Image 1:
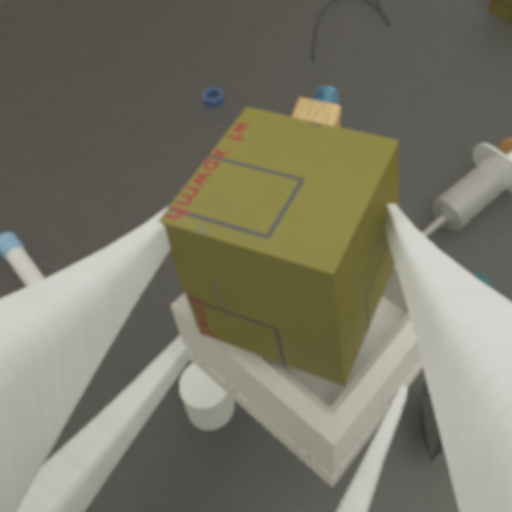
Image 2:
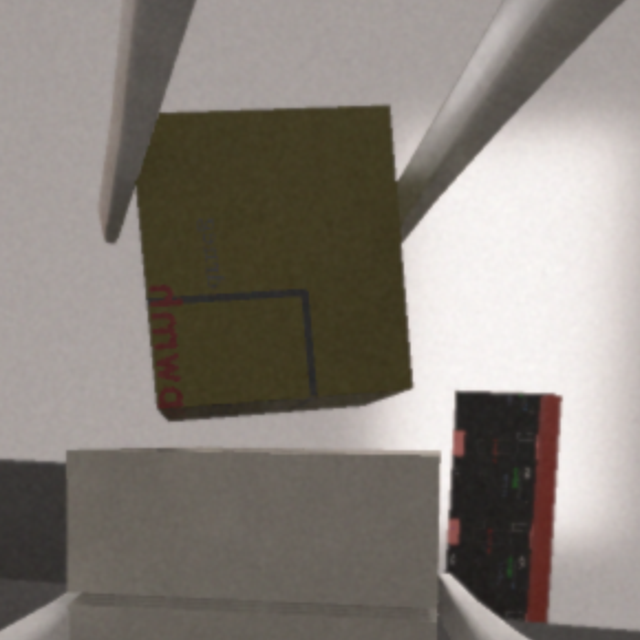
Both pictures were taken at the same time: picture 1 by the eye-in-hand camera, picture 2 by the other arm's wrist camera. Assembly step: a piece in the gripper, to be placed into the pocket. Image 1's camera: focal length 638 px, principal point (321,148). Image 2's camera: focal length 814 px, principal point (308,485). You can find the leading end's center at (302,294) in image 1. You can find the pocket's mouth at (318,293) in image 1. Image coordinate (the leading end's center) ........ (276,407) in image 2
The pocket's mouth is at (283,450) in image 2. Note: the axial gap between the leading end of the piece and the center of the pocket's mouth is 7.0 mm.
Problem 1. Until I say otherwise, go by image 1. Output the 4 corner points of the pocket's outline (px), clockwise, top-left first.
(206,302), (309,206), (428,284), (330,404)
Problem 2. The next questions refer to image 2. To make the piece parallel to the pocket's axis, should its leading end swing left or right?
left
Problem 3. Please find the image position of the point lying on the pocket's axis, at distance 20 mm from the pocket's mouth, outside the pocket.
(284,331)
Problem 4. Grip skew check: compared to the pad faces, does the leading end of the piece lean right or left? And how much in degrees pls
right, 4°
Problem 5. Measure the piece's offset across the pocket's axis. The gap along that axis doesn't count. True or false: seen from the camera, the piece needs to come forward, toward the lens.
False
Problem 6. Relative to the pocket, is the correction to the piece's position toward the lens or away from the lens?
Away from the lens
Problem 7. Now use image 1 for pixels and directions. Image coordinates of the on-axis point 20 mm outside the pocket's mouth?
(318,248)
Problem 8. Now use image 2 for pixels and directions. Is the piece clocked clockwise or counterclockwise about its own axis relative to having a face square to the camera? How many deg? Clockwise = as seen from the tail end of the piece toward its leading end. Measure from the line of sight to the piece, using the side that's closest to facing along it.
counterclockwise, 5°
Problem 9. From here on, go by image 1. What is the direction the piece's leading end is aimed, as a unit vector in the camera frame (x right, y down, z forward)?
[0.07, 0.74, 0.67]
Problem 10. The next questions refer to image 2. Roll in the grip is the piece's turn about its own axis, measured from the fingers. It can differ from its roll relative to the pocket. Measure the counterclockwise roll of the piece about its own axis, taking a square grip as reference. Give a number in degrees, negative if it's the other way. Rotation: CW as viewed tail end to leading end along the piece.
-23
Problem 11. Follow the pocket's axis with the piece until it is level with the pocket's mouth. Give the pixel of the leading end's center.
(275,450)
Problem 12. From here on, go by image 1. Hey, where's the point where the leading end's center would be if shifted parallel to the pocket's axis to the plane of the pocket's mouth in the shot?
(303,309)
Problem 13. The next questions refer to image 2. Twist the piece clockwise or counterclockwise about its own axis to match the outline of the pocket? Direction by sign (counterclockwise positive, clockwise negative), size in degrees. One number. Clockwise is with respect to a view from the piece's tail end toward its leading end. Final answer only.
-17
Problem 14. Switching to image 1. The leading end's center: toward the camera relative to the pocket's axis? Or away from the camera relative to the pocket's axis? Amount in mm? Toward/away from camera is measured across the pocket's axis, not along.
toward, 4.5 mm
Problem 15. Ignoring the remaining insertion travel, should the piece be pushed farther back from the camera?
Yes.
